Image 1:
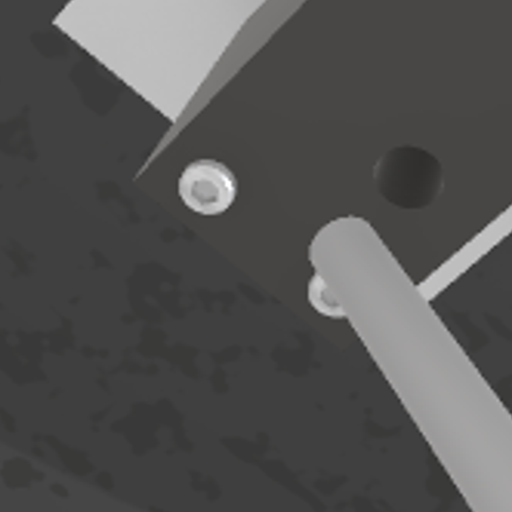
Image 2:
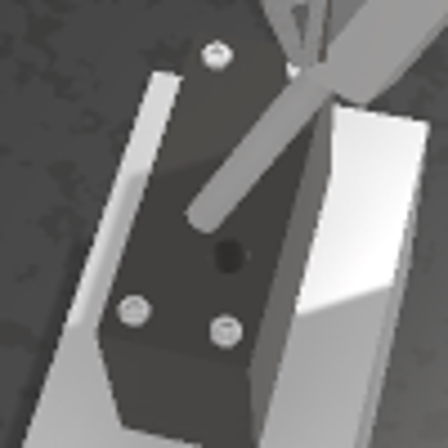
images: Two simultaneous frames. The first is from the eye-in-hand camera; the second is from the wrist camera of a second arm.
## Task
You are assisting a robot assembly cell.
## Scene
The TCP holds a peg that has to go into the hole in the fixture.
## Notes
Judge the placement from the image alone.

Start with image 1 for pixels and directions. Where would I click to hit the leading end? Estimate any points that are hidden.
(342, 246)
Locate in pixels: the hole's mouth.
(409, 177)
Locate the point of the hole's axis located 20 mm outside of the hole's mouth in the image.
(376, 290)
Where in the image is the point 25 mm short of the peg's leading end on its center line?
(476, 439)
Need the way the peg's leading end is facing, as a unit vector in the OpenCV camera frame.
[-0.45, -0.51, 0.73]
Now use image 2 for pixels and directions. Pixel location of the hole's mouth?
(228, 256)
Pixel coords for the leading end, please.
(202, 217)
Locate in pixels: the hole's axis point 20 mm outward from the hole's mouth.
(223, 199)
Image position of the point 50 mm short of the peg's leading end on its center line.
(363, 23)
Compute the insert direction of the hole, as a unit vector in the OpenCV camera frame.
[0.08, 0.51, 0.86]
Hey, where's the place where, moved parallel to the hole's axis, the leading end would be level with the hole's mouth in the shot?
(207, 260)
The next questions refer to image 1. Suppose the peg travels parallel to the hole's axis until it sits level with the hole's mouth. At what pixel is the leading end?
(370, 165)
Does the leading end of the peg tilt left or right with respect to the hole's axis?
Left
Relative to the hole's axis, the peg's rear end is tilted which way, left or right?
Right
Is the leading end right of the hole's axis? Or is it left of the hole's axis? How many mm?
Left, 3.8 mm
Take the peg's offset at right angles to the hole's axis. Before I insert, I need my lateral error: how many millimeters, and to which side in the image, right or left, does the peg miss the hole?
3.8 mm, left
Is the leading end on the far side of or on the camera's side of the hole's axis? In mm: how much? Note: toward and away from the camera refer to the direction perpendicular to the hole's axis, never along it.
Camera's side, 0.1 mm
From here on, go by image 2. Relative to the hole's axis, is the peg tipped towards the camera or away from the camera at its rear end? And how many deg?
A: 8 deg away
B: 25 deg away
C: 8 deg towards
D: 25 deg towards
A
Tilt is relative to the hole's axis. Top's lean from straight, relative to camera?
8° away from the camera.
